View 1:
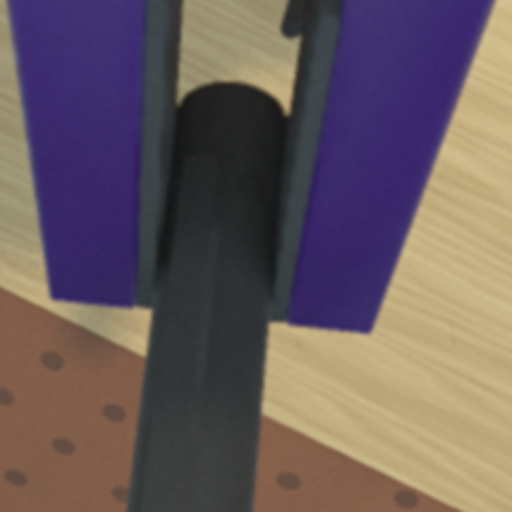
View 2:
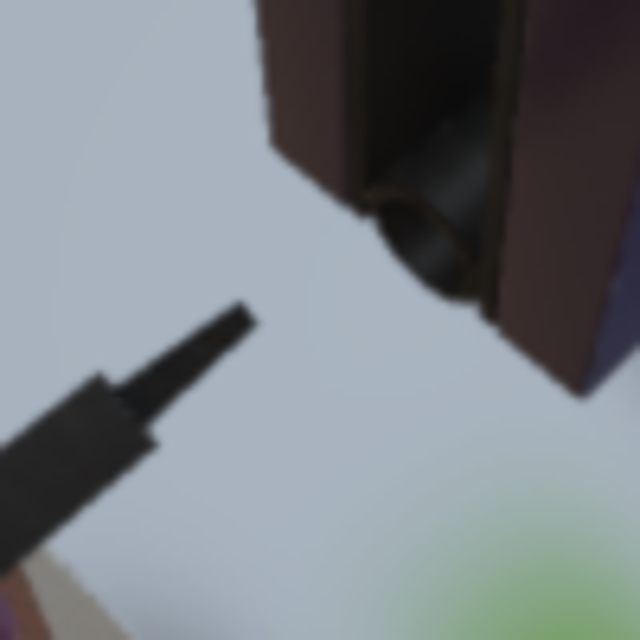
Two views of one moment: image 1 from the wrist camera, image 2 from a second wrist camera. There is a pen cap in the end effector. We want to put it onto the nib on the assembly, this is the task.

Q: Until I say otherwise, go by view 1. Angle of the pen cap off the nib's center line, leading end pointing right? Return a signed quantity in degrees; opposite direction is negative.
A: -14
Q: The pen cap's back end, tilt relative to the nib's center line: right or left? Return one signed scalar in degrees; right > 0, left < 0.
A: 14
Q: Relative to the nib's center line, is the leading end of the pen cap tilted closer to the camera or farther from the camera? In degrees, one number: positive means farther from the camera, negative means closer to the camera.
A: -15
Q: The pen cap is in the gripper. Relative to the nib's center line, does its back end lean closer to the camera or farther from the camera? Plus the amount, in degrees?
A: 15 deg farther
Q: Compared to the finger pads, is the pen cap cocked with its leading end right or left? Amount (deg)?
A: 0 deg
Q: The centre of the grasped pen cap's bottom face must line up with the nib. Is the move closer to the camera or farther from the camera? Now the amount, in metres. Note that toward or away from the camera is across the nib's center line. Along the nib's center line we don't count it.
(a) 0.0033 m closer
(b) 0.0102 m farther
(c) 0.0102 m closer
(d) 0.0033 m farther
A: a
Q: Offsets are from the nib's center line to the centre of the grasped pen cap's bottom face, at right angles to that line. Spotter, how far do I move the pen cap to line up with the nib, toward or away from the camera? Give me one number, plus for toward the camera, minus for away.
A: +3.3 mm
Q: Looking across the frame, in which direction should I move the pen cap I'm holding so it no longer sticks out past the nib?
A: To the right.
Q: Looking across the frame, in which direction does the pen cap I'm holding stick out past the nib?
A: To the left.
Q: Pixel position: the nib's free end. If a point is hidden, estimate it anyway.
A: (290, 29)
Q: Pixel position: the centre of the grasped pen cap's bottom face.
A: (232, 113)
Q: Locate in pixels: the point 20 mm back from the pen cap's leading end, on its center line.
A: (211, 307)
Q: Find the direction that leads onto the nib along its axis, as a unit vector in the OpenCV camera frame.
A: [0.24, -0.64, 0.73]
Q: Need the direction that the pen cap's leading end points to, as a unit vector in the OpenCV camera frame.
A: [0.09, -0.86, 0.51]
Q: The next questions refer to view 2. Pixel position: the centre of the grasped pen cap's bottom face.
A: (422, 246)
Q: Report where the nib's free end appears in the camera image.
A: (250, 311)
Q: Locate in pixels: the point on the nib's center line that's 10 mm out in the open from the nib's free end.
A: (379, 209)
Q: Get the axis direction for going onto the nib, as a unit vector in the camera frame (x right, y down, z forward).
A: [-0.78, 0.62, -0.08]
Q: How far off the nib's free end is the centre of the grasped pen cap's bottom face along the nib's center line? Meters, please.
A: 0.0107 m
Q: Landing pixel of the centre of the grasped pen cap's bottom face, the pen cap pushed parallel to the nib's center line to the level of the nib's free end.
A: (285, 355)
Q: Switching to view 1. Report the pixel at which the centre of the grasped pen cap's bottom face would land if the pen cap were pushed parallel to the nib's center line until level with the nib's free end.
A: (259, 49)
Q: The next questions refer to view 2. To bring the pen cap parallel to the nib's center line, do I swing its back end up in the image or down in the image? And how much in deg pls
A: 3 deg down
